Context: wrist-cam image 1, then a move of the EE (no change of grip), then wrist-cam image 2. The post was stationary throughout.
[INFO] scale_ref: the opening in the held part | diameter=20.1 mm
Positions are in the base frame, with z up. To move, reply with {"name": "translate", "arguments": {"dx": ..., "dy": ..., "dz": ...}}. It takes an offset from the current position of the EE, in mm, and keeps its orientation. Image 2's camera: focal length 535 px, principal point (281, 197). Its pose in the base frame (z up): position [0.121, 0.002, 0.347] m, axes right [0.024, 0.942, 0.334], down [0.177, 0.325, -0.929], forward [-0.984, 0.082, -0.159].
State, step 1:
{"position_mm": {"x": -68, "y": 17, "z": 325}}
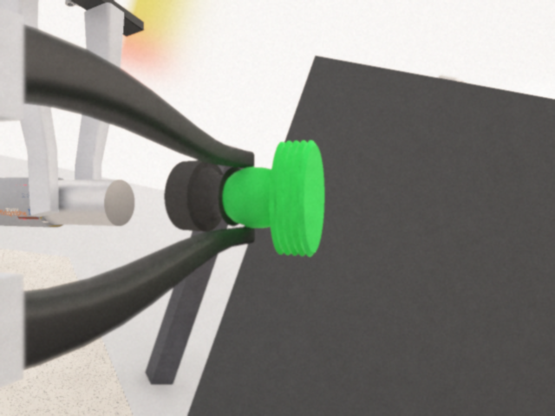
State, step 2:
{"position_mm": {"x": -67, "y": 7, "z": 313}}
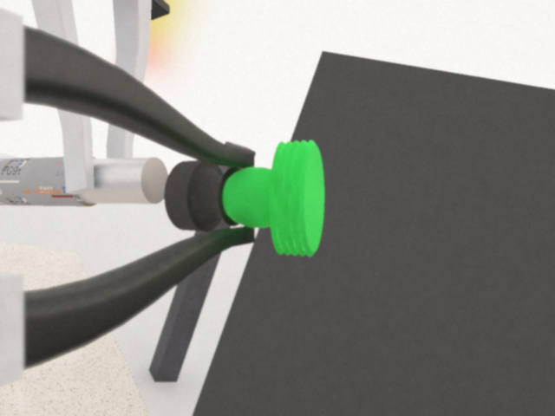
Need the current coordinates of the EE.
{"x": -67, "y": 7, "z": 313}
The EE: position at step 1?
{"x": -68, "y": 17, "z": 325}
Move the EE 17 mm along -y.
{"name": "translate", "arguments": {"dx": 0, "dy": -17, "dz": 0}}
